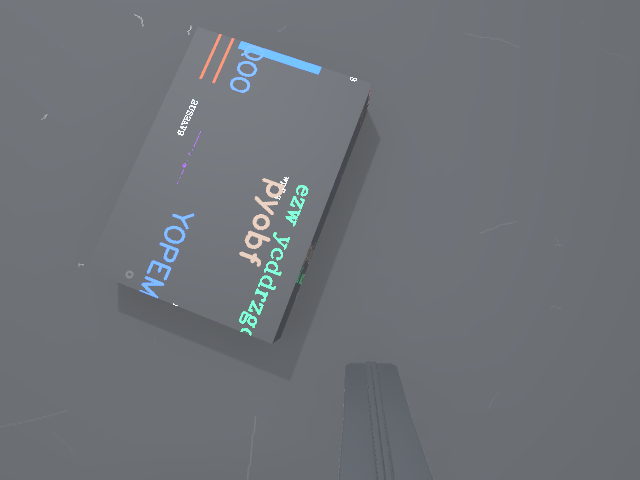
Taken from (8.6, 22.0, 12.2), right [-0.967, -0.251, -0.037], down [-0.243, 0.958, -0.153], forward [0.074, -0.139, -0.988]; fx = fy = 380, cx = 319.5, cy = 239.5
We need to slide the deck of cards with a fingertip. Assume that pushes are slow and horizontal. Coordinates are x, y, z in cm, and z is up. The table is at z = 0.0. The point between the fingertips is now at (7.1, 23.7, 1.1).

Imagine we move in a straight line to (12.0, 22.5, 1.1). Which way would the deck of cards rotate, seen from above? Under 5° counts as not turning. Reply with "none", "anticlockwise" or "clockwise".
clockwise

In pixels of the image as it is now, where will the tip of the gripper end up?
(218, 283)

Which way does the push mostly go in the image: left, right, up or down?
left

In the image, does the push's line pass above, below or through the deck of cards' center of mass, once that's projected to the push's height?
Below it
